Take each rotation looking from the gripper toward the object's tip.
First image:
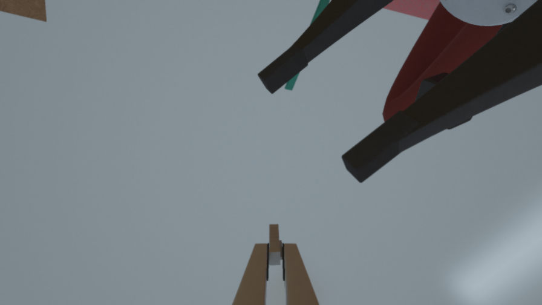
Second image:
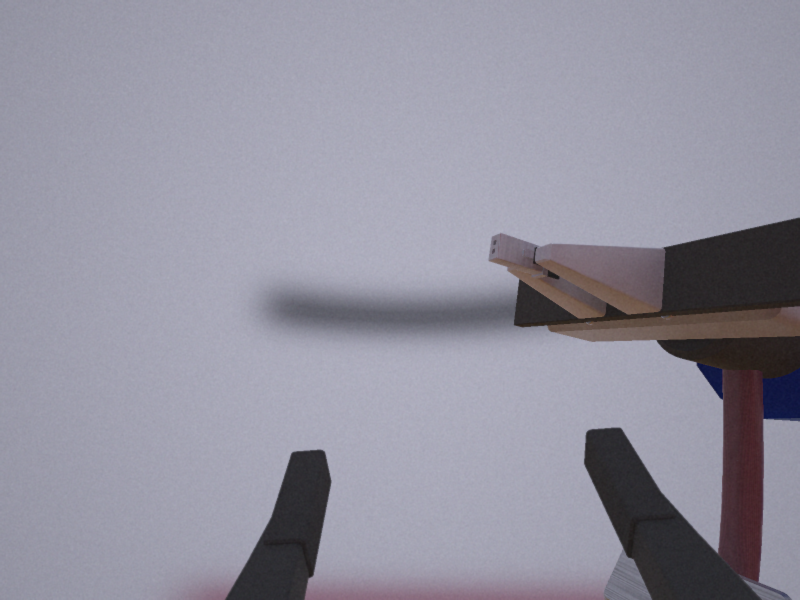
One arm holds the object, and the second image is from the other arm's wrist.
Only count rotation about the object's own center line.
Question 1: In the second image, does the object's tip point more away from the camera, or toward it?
toward
